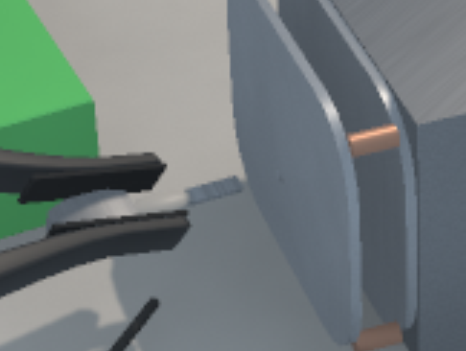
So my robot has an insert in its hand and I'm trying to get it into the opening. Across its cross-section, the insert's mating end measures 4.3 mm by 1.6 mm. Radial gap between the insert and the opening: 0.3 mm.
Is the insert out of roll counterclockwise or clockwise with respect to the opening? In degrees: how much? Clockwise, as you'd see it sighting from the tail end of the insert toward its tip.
Unclear from this view: somewhere between 66 degrees clockwise and 5 degrees counterclockwise. I'd look again from closer, or from another side.

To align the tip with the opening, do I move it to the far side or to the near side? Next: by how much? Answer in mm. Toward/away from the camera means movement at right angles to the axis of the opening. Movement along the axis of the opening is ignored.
Unclear from this view: somewhere between 4.0 mm to the near side and 8.0 mm to the far side. I'd look again from closer, or from another side.

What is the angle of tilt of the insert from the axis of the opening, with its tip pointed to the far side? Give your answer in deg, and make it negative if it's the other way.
8

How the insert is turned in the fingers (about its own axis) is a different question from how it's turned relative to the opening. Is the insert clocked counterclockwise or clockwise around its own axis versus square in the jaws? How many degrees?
Hard to tell from this view: somewhere between 26 degrees clockwise and 45 degrees counterclockwise. I'd look again from closer, or from another side.

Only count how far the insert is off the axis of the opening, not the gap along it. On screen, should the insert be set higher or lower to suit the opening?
lower

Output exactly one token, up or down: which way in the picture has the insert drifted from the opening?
up
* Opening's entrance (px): (281, 178)
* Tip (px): (239, 183)
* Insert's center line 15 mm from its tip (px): (180, 199)

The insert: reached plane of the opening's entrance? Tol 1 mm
No
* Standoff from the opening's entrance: 10.3 mm
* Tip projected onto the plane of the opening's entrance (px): (281, 173)
